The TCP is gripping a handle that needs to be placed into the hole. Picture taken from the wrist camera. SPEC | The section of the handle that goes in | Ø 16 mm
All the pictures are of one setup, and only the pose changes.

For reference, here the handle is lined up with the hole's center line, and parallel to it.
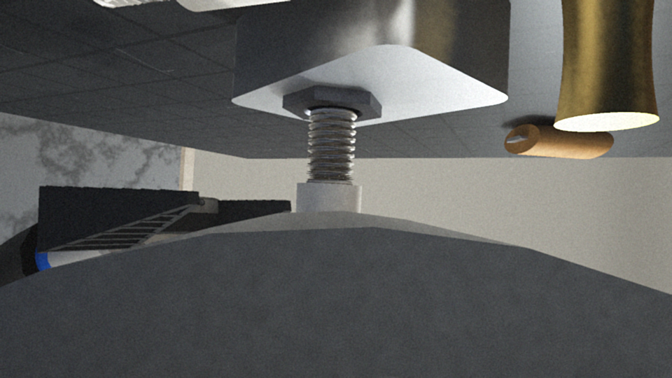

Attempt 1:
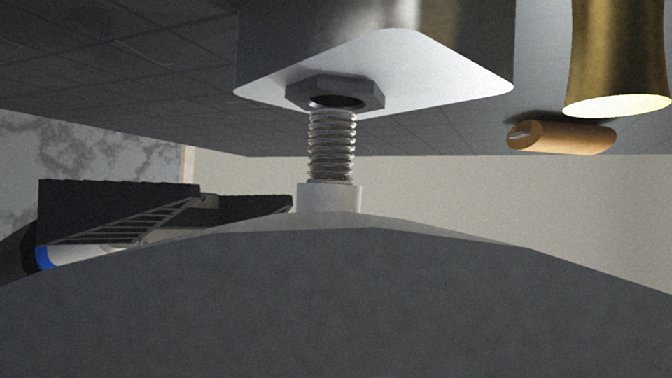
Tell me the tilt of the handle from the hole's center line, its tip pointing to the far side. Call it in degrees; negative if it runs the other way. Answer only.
0
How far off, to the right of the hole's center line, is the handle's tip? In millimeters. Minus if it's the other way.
-1
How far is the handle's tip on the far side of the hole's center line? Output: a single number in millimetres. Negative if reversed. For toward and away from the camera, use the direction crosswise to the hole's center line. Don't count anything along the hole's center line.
2

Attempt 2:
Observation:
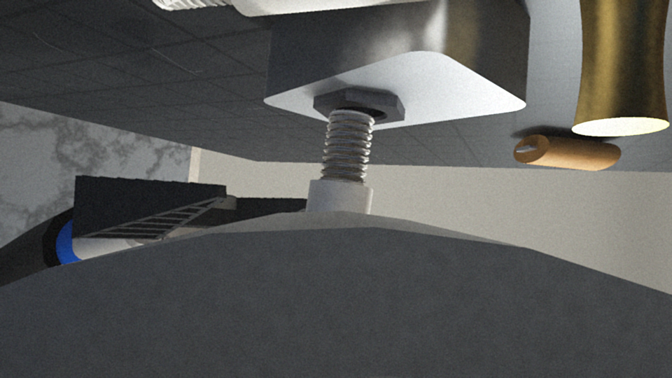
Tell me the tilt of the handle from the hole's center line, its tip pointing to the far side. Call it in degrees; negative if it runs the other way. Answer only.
2
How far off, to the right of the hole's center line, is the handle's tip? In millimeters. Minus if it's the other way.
-3
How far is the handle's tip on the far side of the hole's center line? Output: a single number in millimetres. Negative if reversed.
-4

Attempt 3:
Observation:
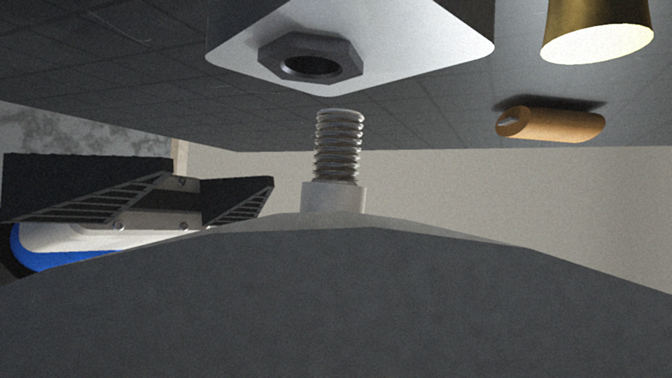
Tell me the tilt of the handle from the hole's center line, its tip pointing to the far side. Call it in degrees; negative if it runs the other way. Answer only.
0
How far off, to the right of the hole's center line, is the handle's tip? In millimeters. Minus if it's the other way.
10
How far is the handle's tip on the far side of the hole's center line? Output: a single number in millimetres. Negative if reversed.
7
